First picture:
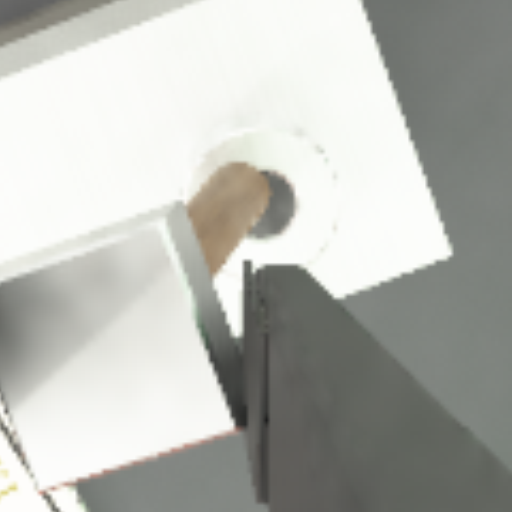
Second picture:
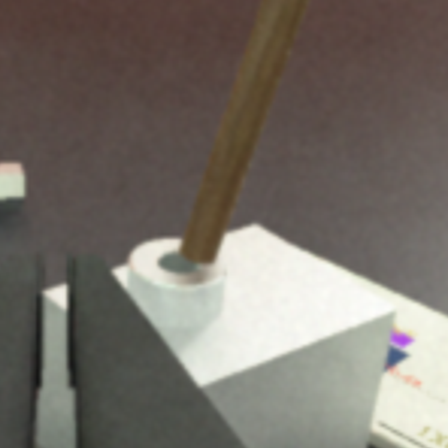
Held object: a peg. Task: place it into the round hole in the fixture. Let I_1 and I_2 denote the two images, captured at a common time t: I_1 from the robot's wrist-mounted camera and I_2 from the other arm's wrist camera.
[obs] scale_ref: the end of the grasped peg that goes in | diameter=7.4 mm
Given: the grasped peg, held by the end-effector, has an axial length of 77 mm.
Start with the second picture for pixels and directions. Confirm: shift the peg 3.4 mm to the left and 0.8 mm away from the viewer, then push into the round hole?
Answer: No. Swing the peg's back end 11 degrees to the left and 4 degrees toward the viewer, pivoting on its tip. Then make that move, and slide it straight in.
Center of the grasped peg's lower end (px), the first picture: x=238, y=192
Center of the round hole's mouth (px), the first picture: x=262, y=205
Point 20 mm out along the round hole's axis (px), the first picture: x=274, y=242
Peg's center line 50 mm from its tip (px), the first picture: x=159, y=288
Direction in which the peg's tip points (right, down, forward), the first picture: [0.21, -0.24, 0.95]
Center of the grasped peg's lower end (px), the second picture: x=197, y=255
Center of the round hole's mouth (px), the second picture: x=178, y=261
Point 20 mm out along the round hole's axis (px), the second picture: x=188, y=166
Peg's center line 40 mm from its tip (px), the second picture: x=266, y=56
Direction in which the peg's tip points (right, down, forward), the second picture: [-0.24, 0.85, 0.46]
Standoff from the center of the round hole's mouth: 2.3 mm
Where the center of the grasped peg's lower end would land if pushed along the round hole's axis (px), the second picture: x=196, y=265
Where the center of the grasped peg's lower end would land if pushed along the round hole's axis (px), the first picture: x=237, y=189
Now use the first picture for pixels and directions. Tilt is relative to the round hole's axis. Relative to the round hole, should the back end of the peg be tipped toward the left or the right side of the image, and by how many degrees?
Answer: Toward the right side, 12 degrees
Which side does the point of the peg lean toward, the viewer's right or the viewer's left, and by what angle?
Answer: The viewer's right, 12°
